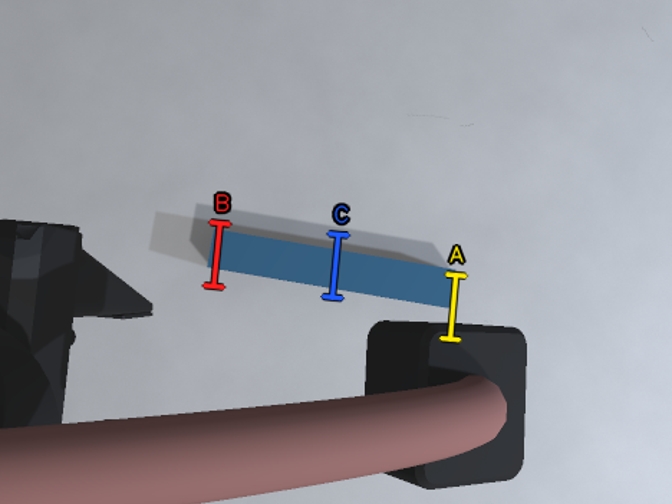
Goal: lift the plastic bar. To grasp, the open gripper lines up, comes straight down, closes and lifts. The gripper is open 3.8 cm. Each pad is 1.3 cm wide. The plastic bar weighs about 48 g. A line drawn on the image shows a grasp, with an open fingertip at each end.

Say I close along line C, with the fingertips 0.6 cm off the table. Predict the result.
It's held firmly, and lifts cleanly.
